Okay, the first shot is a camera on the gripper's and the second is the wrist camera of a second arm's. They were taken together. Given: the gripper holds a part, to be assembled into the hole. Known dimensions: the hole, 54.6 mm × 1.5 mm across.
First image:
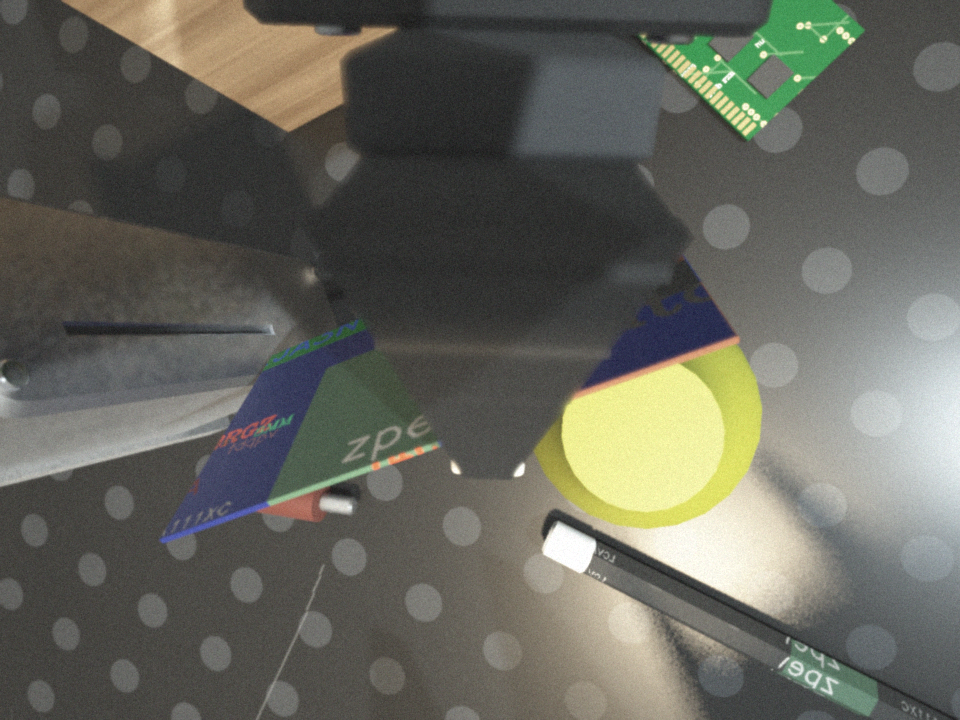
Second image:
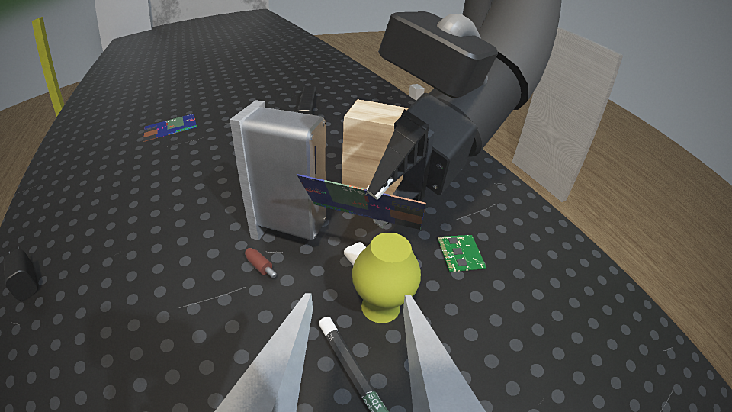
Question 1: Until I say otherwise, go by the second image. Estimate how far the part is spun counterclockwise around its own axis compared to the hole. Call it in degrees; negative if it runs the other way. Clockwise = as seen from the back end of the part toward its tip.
30.4
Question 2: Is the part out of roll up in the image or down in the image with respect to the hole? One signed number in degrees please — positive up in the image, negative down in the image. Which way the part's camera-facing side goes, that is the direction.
-30.4
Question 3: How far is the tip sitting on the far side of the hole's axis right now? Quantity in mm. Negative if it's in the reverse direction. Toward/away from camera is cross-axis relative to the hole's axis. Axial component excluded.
-17.0
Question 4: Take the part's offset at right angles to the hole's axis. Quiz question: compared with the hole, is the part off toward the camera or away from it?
Toward it
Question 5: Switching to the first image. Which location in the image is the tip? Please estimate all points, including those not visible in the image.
(227,431)
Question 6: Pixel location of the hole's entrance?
(192,329)
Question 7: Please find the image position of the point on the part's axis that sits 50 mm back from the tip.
(470,336)
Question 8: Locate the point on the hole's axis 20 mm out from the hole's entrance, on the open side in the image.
(280,291)
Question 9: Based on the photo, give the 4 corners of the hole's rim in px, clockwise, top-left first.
(71,324), (269,326), (271,332), (74,333)
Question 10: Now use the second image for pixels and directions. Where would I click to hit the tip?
(306,190)
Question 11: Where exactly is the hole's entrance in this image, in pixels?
(315,176)
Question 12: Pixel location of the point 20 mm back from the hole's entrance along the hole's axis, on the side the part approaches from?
(340,182)
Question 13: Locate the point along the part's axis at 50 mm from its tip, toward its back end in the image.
(372,206)
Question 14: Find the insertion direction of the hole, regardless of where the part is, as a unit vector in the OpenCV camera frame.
[-0.96, -0.23, 0.18]
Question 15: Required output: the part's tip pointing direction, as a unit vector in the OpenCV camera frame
[-0.96, -0.22, 0.17]
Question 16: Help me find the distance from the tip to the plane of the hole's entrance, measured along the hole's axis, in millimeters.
1.2 mm
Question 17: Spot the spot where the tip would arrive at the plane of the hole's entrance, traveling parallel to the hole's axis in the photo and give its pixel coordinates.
(304,190)
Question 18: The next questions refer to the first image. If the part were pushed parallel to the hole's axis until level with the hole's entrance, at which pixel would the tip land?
(222,433)
